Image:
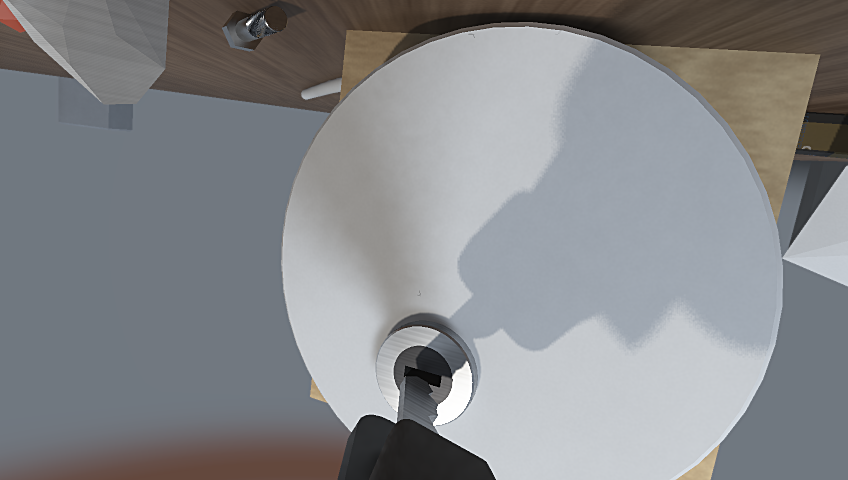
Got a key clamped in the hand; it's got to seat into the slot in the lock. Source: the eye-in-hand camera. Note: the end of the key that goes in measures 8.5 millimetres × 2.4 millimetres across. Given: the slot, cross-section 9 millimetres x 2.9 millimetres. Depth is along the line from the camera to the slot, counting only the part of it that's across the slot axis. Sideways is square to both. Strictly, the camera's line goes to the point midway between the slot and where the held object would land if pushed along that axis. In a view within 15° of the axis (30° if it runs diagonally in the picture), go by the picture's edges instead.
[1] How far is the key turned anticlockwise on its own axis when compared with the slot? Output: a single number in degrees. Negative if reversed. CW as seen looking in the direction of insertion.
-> -24
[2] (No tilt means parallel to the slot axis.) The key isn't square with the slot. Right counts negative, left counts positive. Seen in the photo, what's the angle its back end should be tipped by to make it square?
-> 18°
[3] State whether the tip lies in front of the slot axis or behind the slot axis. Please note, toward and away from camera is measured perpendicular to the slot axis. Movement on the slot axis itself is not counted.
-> behind
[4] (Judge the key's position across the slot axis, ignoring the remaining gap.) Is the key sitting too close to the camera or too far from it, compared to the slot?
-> Too far
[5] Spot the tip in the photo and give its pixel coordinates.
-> (419, 383)
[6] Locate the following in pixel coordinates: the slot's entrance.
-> (422, 376)
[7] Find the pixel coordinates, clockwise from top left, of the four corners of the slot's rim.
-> (405, 365), (441, 376), (440, 387), (403, 376)
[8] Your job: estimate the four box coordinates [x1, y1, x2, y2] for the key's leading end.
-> [412, 376, 427, 390]
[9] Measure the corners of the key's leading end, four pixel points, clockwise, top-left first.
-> (417, 376), (427, 382), (421, 390), (412, 385)
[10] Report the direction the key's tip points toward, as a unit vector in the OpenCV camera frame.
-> [0.00, -0.18, 0.98]
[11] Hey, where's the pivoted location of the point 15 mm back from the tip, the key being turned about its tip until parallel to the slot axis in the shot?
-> (392, 413)
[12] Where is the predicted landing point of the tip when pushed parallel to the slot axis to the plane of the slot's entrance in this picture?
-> (422, 380)
